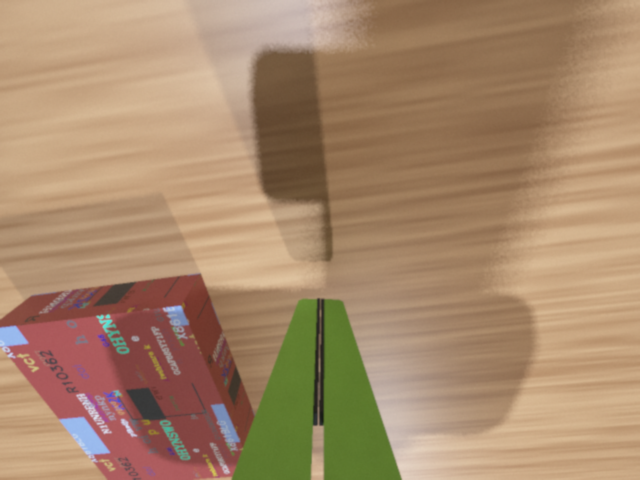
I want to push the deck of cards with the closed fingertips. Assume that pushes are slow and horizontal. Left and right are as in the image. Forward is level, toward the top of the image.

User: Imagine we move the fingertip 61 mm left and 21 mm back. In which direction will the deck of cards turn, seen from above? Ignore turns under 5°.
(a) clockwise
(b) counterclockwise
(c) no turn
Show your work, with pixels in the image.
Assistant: The push goes from [320, 303] to [146, 350].
In the image, it goes mostly left.
The center of mass is at [151, 391].
The push's line passes above the center of mass.
Pushing left, above the center of mass, turns it counterclockwise.
Answer: b
